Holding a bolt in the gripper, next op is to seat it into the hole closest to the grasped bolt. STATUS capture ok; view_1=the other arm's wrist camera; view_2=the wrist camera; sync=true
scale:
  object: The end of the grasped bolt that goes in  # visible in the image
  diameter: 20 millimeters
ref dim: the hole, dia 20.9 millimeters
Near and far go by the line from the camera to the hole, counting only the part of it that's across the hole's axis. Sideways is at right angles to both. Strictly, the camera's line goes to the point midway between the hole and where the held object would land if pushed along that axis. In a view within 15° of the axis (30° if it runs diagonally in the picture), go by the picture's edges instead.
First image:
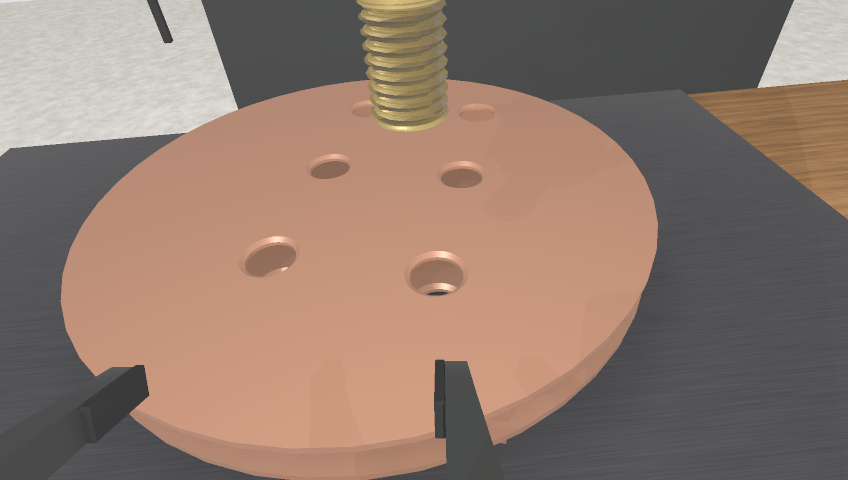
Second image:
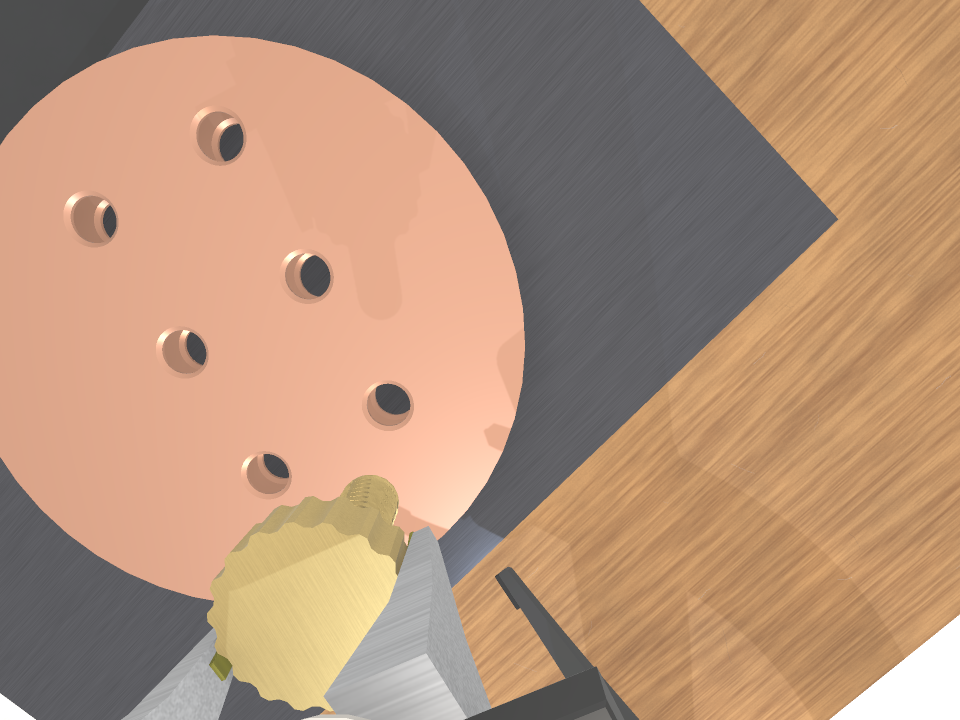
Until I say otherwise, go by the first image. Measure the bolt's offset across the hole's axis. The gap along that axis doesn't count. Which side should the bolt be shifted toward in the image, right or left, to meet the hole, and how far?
Right, 4.5 mm

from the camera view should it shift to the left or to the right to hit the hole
to the right

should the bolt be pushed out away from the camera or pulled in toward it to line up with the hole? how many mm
pushed out away from the camera, 15.2 mm

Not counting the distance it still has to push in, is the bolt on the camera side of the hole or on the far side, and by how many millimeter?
On the camera side, 15.2 mm.
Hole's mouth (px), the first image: [436, 272]
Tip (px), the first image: [410, 116]
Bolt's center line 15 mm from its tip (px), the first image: [405, 57]
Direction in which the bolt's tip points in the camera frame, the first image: [0.05, 0.77, 0.64]
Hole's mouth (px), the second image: [387, 405]
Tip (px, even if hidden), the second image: [371, 500]
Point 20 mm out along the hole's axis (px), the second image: [379, 417]
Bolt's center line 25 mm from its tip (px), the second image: [353, 537]
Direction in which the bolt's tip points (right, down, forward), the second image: [0.01, -0.17, 0.98]
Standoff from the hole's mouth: 72.4 mm
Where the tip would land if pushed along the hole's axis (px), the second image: [403, 434]
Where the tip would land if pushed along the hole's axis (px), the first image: [426, 303]
